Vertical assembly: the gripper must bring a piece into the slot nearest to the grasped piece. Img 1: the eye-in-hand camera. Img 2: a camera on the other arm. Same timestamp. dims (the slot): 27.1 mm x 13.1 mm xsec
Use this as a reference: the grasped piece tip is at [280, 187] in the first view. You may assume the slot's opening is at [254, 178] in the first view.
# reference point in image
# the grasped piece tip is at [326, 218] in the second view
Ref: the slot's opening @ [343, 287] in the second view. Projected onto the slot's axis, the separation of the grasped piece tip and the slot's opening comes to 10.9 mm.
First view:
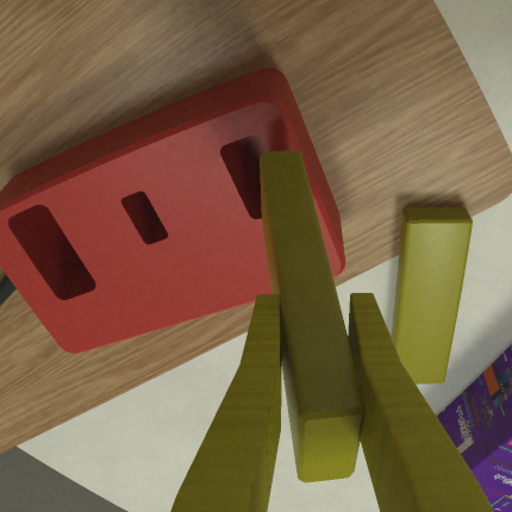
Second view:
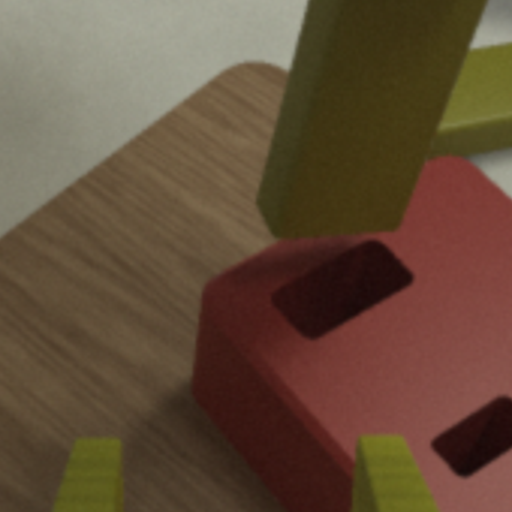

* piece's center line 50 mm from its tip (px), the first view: [304, 315]
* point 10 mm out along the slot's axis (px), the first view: [252, 193]
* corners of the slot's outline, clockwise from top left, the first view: [217, 147], [257, 132], [290, 208], [252, 221]
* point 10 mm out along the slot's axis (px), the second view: [352, 253]
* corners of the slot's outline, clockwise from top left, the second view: [264, 295], [374, 234], [419, 279], [308, 344]
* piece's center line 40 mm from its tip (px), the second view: [391, 19]
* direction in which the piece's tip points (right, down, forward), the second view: [-0.16, 0.64, 0.75]
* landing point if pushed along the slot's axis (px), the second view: [317, 256]
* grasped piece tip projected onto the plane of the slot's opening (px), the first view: [281, 171]

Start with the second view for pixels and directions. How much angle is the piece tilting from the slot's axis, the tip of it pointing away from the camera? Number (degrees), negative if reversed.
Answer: -10

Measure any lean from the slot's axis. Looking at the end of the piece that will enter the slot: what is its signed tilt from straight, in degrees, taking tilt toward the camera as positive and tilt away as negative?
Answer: 10°

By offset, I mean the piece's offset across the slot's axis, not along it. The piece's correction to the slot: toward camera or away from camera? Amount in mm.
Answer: Toward camera, 5.8 mm.

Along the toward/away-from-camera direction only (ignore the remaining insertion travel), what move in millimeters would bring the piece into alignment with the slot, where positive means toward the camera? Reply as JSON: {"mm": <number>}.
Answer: {"mm": 5.8}

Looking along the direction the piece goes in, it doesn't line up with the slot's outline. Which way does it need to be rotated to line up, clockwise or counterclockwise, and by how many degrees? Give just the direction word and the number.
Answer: counterclockwise 20

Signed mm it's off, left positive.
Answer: 6.2 mm

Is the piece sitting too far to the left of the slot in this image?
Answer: Yes
